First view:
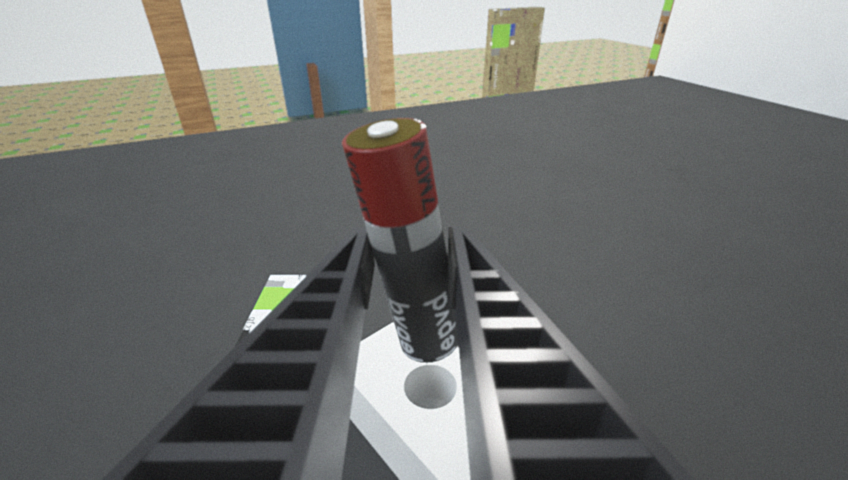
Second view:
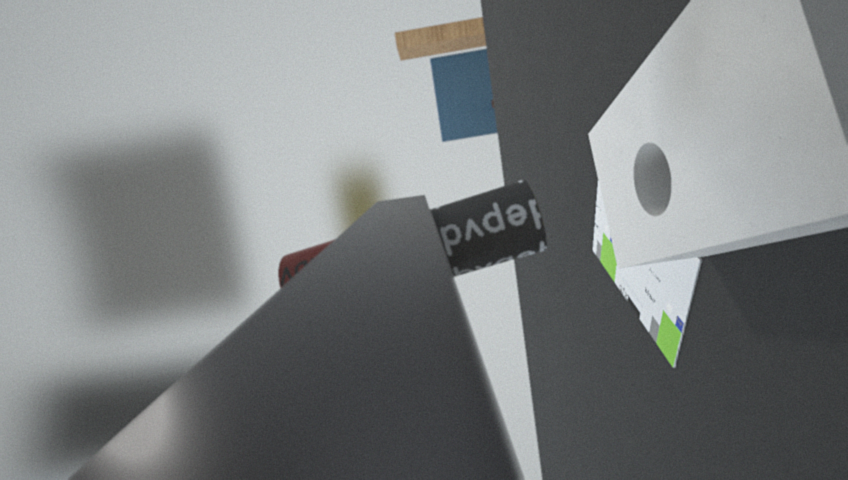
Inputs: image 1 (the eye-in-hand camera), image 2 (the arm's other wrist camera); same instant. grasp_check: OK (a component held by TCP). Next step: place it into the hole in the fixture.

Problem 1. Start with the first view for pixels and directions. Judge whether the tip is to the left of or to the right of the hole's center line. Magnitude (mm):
Left, 0.1 mm

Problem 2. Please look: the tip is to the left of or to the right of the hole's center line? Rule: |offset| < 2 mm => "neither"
neither

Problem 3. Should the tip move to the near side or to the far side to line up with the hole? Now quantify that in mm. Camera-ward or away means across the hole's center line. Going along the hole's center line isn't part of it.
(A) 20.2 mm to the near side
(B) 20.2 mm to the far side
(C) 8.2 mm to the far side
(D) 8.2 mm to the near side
C

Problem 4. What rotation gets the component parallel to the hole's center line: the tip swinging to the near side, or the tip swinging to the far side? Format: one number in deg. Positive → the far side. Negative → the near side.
-1

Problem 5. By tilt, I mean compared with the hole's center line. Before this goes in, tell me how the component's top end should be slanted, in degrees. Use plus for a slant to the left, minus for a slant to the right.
-9°

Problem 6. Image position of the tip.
(430, 339)

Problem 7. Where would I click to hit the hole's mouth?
(430, 385)

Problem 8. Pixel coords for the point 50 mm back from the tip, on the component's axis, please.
(397, 193)

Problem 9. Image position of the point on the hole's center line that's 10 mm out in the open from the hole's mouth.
(430, 367)

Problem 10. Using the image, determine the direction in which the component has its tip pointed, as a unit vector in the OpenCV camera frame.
[0.16, 0.81, 0.56]

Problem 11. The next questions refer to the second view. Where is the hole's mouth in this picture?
(650, 179)

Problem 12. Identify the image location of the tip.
(535, 214)

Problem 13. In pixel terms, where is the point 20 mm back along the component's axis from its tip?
(458, 238)

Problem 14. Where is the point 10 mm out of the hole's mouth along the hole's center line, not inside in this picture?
(612, 185)

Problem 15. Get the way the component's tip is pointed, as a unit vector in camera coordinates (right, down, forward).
[0.95, -0.29, -0.11]

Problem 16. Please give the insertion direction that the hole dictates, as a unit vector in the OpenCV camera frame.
[0.99, -0.15, -0.05]

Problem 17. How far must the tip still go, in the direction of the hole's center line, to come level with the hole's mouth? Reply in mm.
32.2 mm

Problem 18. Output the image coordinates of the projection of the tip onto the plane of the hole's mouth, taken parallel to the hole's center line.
(667, 194)

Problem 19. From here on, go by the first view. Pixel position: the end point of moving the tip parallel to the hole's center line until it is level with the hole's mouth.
(429, 405)

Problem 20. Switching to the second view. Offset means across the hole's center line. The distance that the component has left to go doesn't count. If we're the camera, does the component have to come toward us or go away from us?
away from us
